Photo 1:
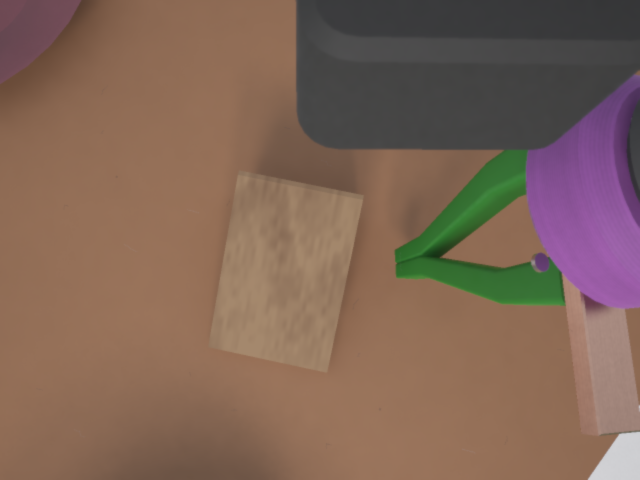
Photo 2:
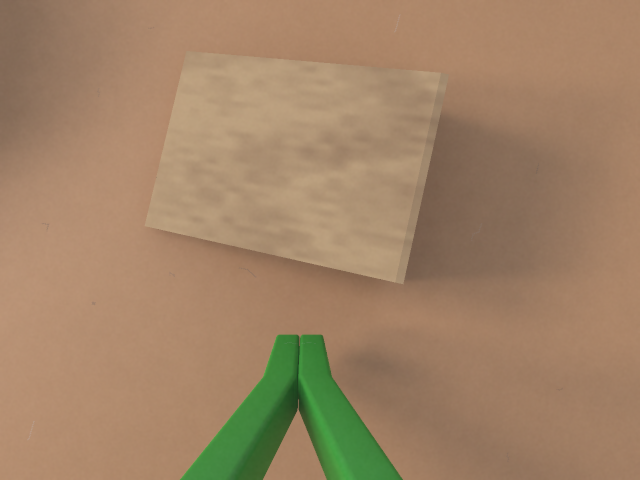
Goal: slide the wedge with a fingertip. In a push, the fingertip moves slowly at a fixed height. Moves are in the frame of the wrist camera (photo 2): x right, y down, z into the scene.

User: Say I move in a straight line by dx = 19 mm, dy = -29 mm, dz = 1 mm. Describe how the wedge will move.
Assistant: It slides, and turns counterclockwise by about 15° (seen from above).
